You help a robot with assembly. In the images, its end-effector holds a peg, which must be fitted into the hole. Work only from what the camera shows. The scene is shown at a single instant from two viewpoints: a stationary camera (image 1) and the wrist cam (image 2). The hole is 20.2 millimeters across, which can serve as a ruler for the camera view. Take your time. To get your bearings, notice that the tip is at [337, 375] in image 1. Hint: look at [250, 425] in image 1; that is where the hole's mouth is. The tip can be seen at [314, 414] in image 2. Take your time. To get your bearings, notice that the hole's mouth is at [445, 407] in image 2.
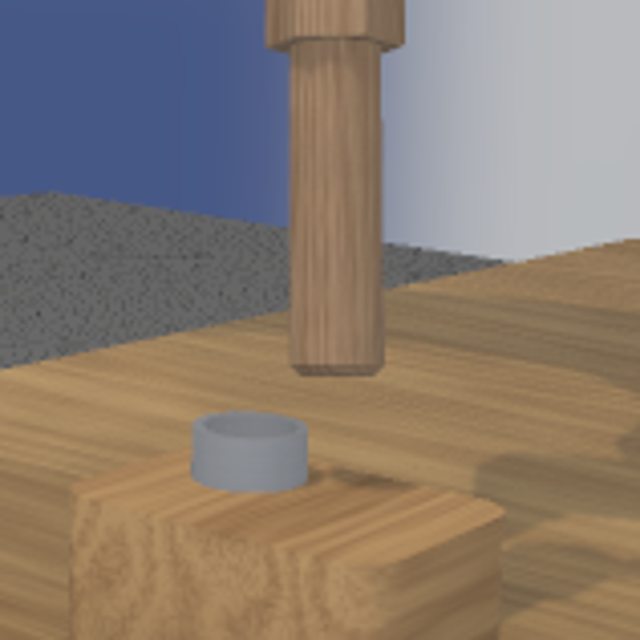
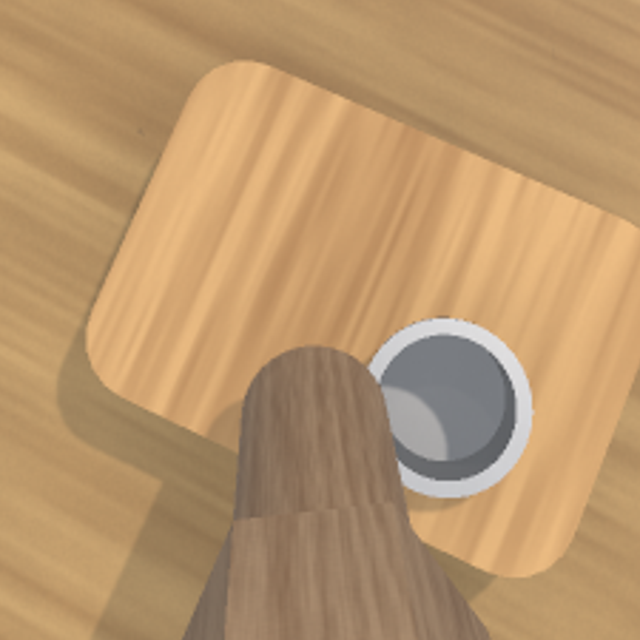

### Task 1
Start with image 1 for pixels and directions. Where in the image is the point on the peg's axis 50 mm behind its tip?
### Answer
[335, 139]
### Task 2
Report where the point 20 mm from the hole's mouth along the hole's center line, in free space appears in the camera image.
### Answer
[252, 332]
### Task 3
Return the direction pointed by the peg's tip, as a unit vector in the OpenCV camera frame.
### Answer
[-0.01, 0.98, -0.18]
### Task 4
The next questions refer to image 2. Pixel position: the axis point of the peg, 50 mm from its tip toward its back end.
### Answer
[323, 561]
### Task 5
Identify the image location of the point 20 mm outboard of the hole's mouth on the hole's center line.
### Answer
[448, 416]
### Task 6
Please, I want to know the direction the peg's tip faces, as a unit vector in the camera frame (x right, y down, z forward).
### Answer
[0.00, 0.00, 1.00]
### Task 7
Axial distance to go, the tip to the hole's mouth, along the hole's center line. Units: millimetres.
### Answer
12 mm
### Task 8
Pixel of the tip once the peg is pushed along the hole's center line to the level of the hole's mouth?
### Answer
[319, 408]
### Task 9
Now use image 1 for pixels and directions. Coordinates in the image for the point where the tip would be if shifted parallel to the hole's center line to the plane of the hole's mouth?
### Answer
[335, 432]
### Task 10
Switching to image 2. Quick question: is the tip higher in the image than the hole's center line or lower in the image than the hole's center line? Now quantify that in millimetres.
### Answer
0 mm
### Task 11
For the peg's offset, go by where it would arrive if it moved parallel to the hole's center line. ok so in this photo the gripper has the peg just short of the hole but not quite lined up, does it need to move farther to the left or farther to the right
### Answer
farther to the right
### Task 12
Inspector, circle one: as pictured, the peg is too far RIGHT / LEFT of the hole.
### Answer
Left
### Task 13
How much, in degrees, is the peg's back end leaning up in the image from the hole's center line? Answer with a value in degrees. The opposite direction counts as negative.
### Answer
-14
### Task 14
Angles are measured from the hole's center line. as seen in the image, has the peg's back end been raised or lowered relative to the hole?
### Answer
it's been lowered.
